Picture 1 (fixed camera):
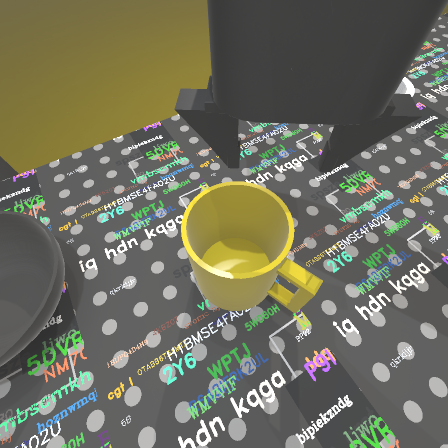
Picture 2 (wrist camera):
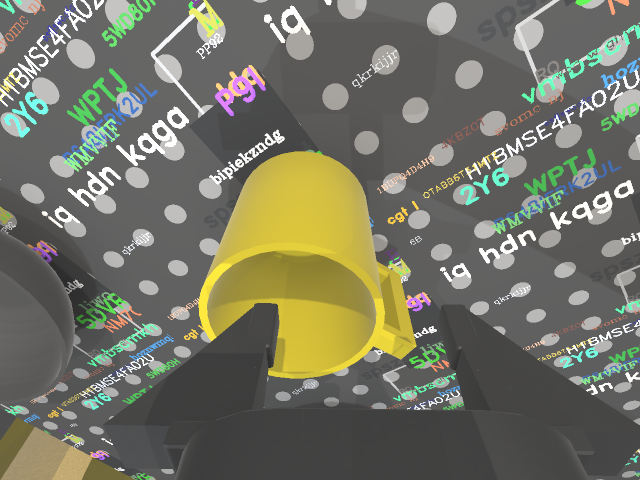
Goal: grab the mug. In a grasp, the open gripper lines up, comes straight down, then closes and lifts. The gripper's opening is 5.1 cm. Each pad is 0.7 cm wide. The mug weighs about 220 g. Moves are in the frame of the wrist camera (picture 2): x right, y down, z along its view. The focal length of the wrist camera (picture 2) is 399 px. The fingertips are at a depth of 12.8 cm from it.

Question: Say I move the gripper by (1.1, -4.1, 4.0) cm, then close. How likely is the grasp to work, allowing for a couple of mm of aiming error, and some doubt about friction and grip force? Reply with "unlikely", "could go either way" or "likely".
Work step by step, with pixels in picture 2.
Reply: Open fingertips: (313, 199) and (435, 200)
Their height above the table: 6.2 cm
Way in: a finger hits the mug at (293, 244).
Answer: unlikely
